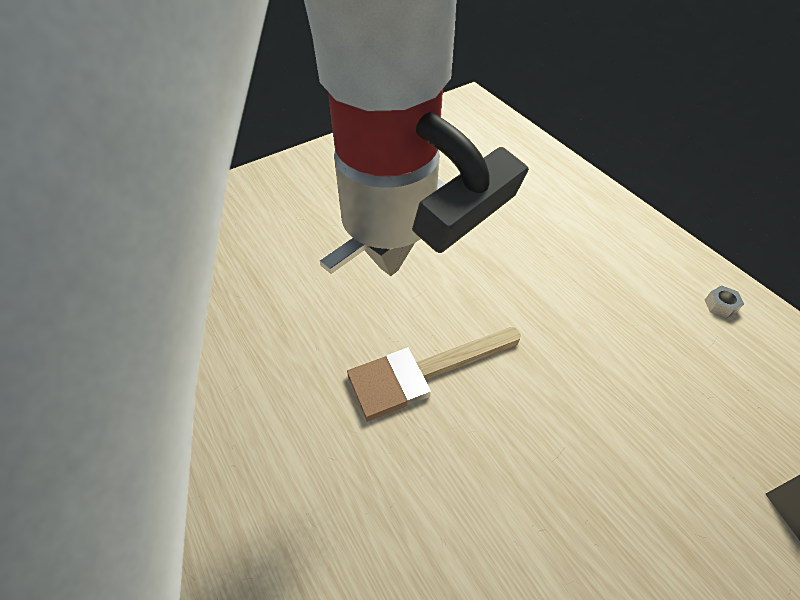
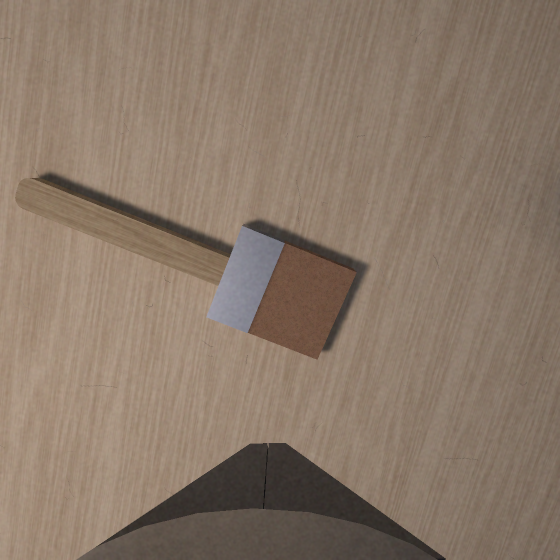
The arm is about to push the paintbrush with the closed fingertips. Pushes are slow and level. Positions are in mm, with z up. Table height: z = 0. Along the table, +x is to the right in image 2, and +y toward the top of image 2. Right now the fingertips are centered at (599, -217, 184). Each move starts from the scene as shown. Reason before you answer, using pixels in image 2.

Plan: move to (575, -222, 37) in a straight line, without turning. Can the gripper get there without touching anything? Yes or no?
Path of the gripper's tip: (268, 463) to (228, 314)
Height above the table: 184 mm to 37 mm
Nothing is in the way.
Answer: Yes

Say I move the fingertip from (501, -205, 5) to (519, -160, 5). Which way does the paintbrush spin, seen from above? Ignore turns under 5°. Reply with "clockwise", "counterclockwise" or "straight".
Center of mass: (223, 269)
Path: (108, 270) to (134, 193)
Looking along the push, its line passes 63 mm left of the center of mass.
Pushing on the left turns it clockwise.
Answer: clockwise

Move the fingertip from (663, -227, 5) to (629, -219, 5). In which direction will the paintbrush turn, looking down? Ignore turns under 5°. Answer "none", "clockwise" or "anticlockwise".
Center of mass: (223, 269)
Path: (381, 306) to (324, 293)
Looking along the push, its line passes 1 mm left of the center of mass.
That leaves almost no lever to turn it.
Answer: none

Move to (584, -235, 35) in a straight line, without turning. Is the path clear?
Path of the gripper's tip: (268, 463) to (247, 335)
Height above the table: 184 mm to 35 mm
Nothing is in the way.
Answer: Yes
